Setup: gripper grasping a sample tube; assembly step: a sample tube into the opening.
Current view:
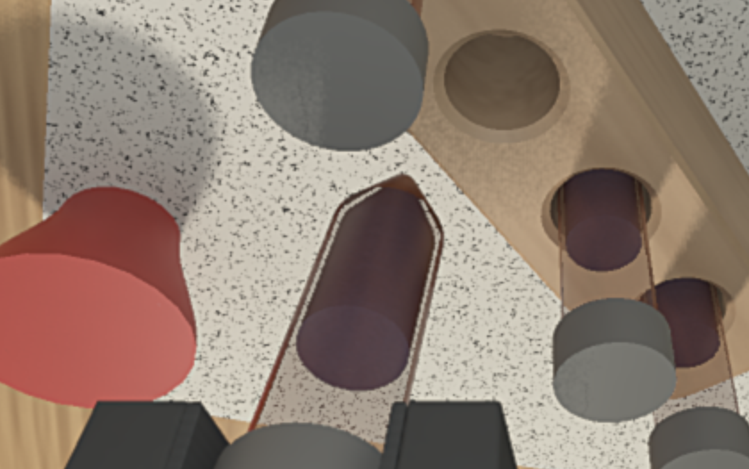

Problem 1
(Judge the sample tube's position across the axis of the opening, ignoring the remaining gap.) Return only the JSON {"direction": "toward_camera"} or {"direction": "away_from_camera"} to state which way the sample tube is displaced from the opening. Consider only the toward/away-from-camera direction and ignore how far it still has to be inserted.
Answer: {"direction": "away_from_camera"}
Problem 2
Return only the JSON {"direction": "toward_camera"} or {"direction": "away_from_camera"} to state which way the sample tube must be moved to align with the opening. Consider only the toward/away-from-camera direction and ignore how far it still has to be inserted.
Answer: {"direction": "toward_camera"}
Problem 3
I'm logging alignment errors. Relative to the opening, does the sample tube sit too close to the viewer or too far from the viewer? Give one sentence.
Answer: It sits too far from the viewer.
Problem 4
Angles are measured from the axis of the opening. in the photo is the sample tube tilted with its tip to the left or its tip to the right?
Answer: right
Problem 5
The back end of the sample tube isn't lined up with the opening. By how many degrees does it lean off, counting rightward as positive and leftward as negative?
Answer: -4°
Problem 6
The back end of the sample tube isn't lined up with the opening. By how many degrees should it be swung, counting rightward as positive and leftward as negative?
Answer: +4°
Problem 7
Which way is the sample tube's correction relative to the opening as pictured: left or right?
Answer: Right
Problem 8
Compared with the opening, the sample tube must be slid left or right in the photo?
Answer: Right
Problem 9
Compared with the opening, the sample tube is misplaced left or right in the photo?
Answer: Left
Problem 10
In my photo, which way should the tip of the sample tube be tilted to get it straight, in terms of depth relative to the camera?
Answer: Toward the camera
